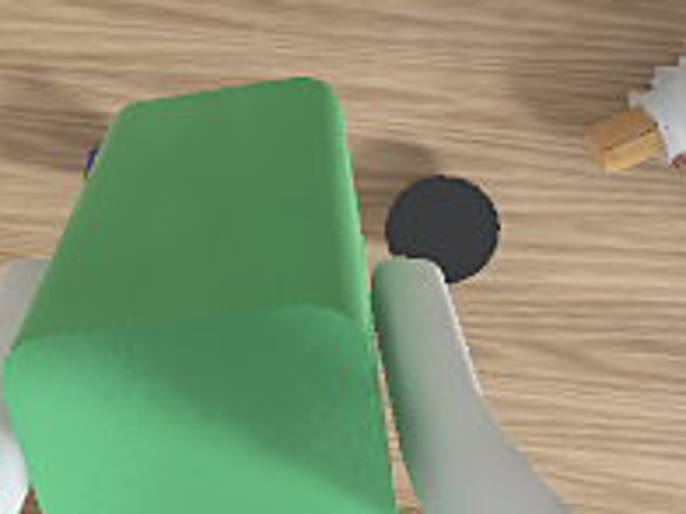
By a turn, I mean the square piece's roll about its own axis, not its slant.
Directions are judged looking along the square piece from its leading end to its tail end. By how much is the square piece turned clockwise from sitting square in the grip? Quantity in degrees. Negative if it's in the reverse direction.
+11
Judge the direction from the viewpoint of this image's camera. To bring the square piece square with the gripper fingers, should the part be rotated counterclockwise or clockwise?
clockwise
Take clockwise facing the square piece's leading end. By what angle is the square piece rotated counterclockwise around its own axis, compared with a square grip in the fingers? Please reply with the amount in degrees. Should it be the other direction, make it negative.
-11
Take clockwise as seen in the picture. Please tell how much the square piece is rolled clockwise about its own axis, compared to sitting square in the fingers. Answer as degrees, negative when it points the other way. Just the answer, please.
-11
